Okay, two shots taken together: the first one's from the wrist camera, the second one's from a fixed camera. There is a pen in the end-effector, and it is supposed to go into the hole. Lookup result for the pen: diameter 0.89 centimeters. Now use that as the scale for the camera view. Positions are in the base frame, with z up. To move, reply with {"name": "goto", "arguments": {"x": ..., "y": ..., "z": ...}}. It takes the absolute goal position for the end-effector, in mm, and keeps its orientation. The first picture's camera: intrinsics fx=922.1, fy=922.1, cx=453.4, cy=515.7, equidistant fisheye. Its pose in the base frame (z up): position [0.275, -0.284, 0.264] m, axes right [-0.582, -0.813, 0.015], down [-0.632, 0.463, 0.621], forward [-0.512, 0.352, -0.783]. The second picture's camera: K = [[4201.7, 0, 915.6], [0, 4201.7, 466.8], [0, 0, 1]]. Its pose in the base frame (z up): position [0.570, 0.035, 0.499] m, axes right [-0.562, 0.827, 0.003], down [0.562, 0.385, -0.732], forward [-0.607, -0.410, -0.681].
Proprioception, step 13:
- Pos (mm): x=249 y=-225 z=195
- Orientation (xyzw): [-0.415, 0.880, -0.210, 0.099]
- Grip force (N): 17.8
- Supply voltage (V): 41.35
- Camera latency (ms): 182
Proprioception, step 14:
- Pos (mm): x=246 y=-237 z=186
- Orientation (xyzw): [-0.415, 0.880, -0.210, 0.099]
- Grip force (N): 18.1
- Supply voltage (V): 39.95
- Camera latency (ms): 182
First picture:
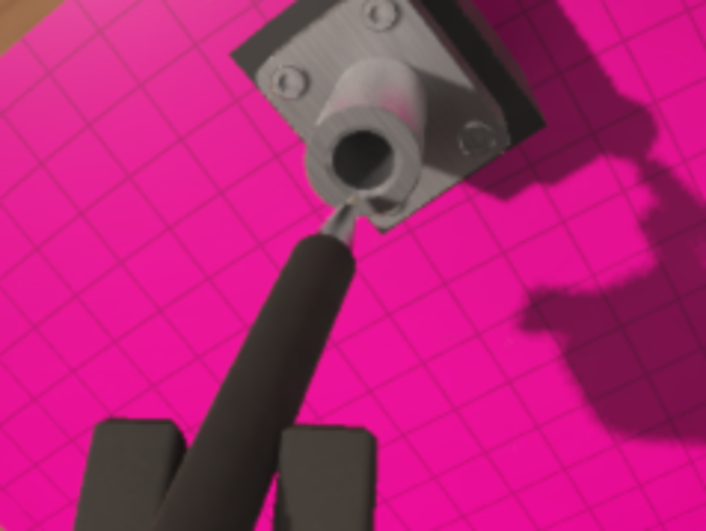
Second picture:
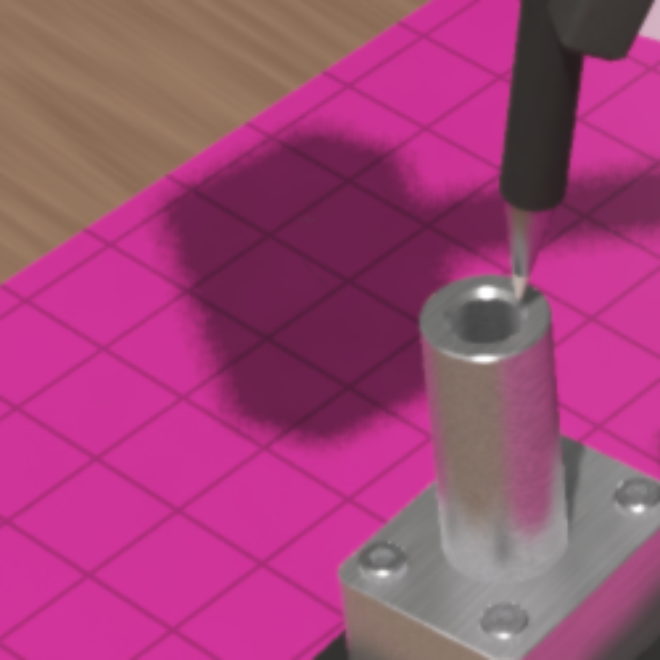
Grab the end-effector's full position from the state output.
x=246 y=-237 z=186
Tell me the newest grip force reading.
18.1 N
